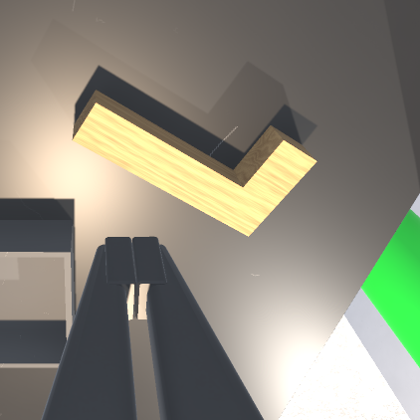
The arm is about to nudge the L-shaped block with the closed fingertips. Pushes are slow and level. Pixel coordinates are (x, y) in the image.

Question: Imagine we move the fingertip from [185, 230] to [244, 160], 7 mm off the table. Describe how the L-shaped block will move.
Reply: It slides, and turns counterclockwise by about 30° (seen from above).
